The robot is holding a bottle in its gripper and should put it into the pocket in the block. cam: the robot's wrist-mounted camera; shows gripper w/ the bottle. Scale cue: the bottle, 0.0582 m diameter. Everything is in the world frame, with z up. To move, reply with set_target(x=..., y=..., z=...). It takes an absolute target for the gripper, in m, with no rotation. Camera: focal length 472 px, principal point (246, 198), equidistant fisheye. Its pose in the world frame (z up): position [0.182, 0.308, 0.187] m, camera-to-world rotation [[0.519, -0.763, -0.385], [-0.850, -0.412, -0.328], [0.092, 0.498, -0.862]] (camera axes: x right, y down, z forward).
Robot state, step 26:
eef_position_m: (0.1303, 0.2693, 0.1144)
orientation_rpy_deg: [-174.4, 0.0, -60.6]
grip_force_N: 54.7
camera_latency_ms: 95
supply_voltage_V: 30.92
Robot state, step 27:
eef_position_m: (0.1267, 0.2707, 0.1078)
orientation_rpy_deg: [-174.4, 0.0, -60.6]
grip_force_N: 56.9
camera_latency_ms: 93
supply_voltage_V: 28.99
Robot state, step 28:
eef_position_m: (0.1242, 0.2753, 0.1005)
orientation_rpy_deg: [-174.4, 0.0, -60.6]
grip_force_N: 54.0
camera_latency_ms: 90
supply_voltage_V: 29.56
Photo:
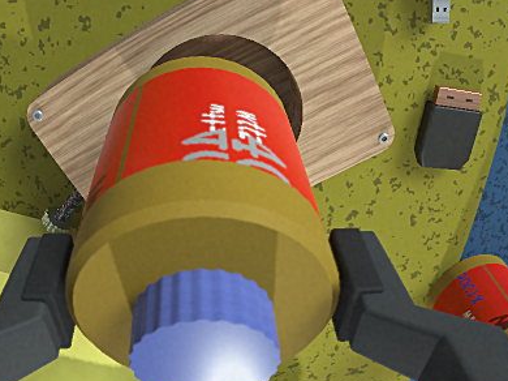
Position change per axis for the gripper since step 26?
(-0.0061, 0.0060, -0.0139)

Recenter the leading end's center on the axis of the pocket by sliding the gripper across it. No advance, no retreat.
set_target(x=0.1280, y=0.2693, z=0.1005)

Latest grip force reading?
54.0 N

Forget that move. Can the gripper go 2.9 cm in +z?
set_target(x=0.1242, y=0.2753, z=0.1295)
